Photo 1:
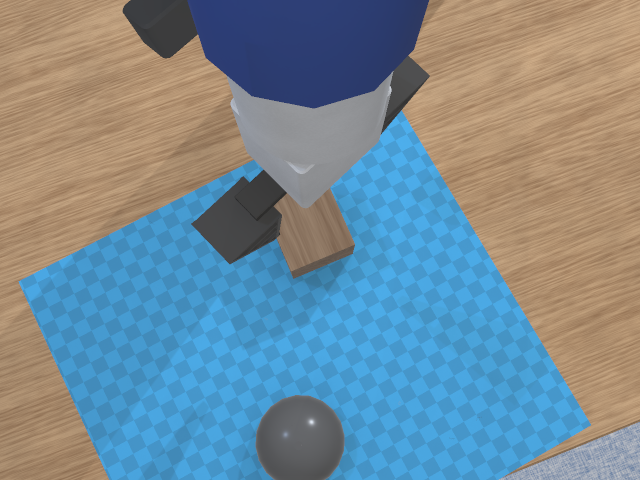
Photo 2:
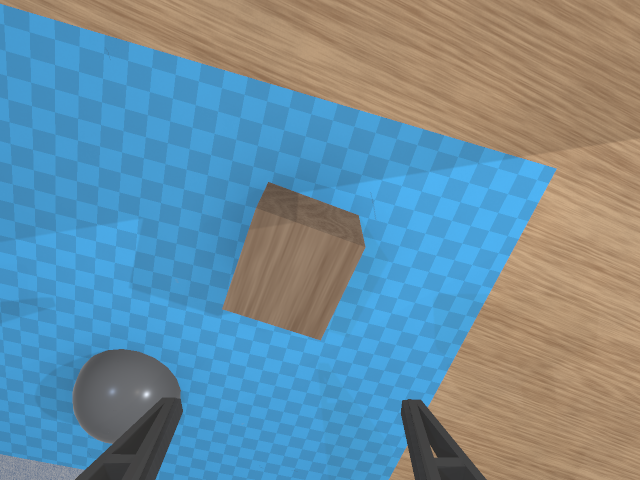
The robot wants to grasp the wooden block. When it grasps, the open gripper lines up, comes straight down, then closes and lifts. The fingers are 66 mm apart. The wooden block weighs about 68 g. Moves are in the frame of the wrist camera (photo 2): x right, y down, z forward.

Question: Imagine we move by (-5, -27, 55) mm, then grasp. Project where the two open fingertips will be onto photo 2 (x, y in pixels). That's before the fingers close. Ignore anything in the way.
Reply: (216, 291) and (365, 292)

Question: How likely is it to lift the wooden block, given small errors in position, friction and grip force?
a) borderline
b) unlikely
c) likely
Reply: b

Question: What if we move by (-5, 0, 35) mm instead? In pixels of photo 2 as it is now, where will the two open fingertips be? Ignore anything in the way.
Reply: (201, 366) and (370, 367)
